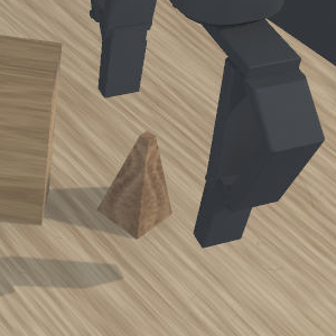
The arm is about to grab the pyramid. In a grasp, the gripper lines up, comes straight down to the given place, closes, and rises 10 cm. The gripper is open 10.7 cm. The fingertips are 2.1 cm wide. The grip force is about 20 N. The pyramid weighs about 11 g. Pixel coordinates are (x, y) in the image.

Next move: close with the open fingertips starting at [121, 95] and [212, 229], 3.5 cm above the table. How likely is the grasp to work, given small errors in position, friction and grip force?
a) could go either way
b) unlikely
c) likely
a
